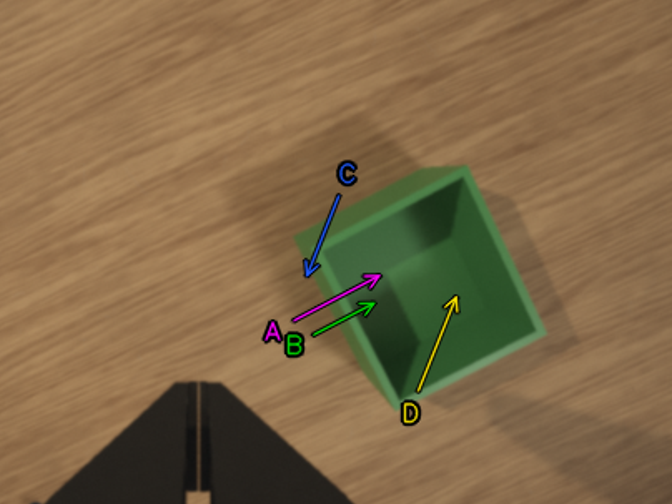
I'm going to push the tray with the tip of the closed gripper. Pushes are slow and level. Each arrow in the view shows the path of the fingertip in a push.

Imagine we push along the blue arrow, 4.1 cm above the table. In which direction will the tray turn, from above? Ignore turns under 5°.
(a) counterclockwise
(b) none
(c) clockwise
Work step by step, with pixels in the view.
The push goes from (338, 195) to (307, 275).
In the view, it goes mostly down.
The center of mass is at (406, 279). Projected to the push's height, it's at (423, 288).
The push's line passes left of the center of mass.
Pushing down, left of the center of mass, turns it counterclockwise.
Answer: a
